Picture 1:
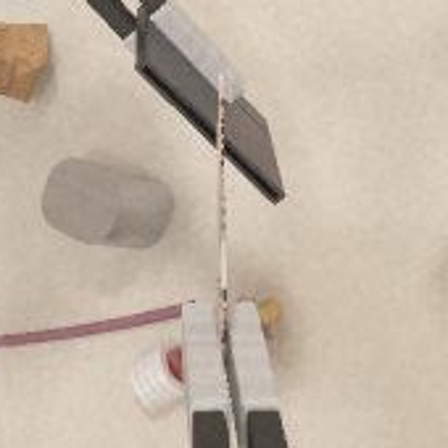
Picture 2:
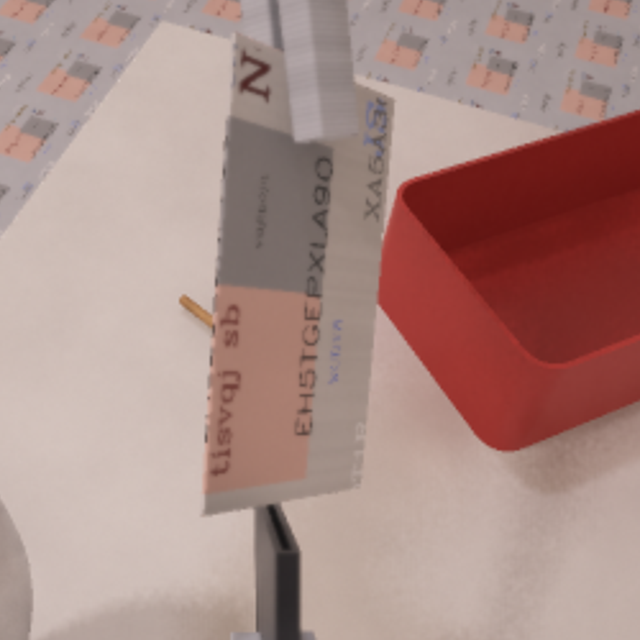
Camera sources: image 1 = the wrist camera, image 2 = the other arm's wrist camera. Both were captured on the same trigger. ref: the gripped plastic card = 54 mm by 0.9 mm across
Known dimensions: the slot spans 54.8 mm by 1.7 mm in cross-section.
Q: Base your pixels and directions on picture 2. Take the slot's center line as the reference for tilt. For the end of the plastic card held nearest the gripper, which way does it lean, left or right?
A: right
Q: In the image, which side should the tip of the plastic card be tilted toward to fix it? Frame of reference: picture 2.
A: Right
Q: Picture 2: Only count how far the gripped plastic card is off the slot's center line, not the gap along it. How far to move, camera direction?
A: 6.8 mm toward the camera.
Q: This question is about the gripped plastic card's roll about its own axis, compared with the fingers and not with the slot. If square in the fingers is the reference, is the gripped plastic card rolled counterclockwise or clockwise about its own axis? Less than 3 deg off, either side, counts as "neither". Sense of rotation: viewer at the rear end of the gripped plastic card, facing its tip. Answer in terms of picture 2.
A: neither
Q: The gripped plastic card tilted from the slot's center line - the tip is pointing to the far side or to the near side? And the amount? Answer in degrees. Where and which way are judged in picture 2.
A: 0 deg
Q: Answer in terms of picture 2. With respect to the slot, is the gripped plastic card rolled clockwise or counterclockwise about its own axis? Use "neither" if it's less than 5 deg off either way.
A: clockwise
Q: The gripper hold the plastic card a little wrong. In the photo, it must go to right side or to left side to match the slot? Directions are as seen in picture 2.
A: Left side
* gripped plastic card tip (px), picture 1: [218, 160]
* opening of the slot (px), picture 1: [212, 134]
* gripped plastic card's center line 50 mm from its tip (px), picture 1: [220, 277]
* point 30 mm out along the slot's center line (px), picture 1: [220, 191]
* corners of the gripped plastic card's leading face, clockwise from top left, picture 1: [218, 77], [222, 77], [218, 236], [215, 236]
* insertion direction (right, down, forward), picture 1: [0.02, -0.41, 0.91]
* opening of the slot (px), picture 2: [274, 515]
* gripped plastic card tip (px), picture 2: [288, 500]
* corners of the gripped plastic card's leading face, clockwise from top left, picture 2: [205, 515], [354, 488], [357, 488], [208, 516]
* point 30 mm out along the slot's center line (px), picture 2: [272, 366]
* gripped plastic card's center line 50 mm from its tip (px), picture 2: [307, 256]
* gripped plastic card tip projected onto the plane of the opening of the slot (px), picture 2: [288, 508]
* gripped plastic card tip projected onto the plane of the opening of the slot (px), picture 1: [218, 157]
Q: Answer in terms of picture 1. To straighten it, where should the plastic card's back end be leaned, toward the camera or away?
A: It should be leaned toward the camera.
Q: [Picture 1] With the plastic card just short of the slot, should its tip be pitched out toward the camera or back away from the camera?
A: Back away from the camera
